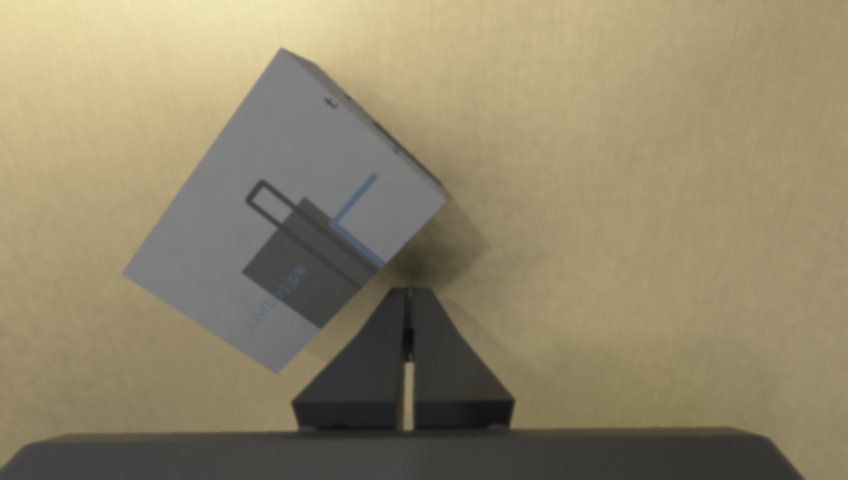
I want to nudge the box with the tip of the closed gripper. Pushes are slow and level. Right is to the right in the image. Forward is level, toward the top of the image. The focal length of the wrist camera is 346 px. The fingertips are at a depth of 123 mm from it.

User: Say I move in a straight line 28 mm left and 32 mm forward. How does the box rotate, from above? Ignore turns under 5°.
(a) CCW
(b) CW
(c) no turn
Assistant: a

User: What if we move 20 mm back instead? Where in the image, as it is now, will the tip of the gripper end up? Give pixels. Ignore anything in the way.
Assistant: (411, 351)
